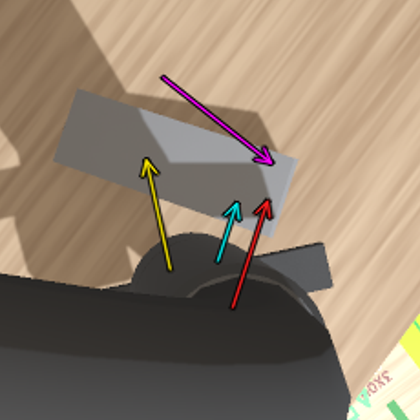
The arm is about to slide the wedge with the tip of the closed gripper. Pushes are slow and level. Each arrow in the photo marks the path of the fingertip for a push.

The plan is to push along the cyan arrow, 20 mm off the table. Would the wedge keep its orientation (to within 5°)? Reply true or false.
false
